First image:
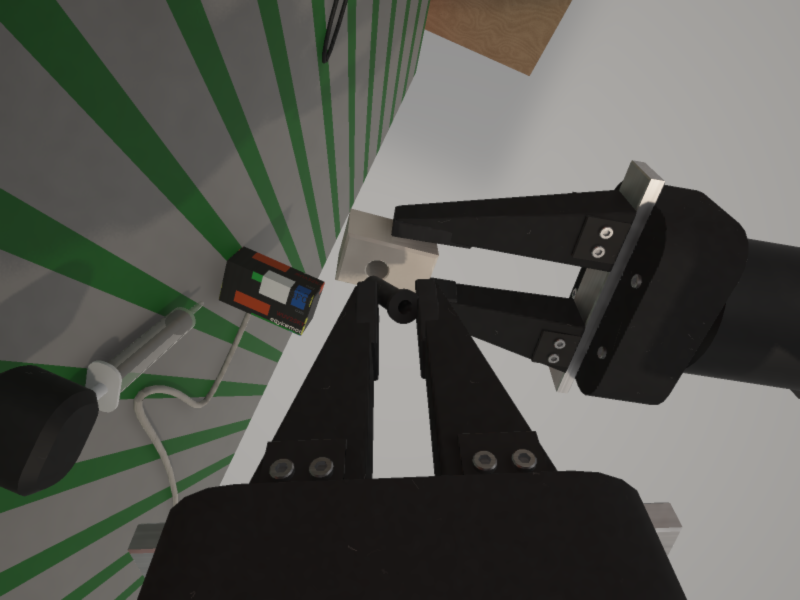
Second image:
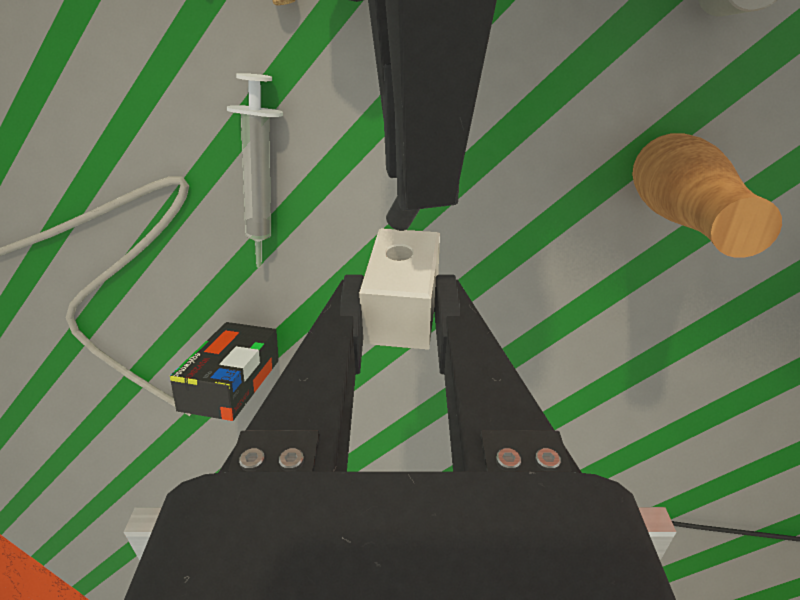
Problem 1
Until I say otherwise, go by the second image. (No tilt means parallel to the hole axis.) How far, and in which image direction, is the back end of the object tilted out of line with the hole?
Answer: 22° to the right
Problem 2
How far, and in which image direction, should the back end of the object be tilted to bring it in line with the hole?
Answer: 22° to the left
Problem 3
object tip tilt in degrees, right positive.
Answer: -22
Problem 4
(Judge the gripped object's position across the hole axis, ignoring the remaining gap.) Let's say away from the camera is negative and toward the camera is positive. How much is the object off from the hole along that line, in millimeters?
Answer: -1 mm
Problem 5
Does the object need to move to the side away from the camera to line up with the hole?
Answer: No
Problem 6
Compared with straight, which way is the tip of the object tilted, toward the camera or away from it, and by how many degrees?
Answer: Away from the camera, 17°
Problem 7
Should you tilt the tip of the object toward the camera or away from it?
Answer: toward
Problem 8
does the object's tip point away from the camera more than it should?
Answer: yes
